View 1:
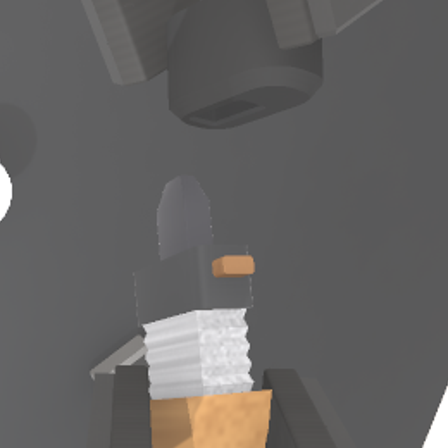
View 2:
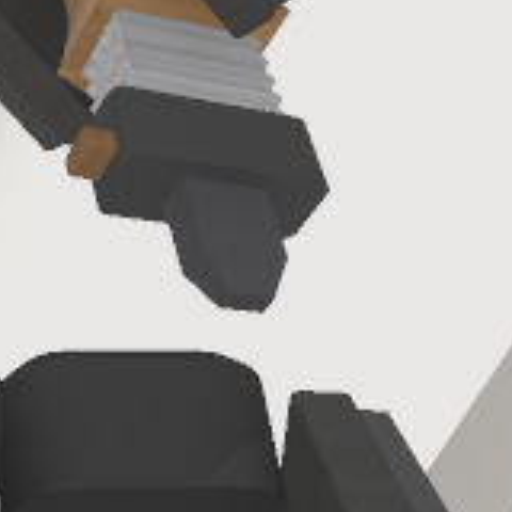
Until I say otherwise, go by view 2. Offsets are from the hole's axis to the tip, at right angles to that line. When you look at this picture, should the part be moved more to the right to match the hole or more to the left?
left
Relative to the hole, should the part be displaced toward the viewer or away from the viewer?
Toward the viewer
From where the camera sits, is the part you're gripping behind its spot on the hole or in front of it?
Behind
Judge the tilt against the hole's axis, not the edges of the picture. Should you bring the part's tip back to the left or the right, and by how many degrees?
The left, 4°
